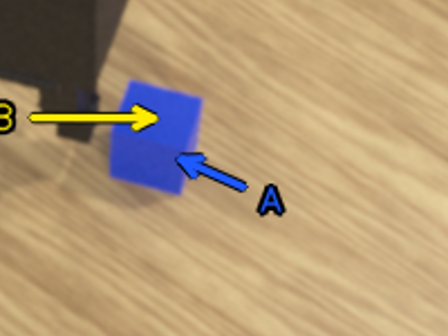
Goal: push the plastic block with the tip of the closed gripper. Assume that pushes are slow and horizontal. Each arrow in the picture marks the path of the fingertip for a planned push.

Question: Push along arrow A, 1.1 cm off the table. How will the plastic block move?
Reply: It slides along with almost no turn.
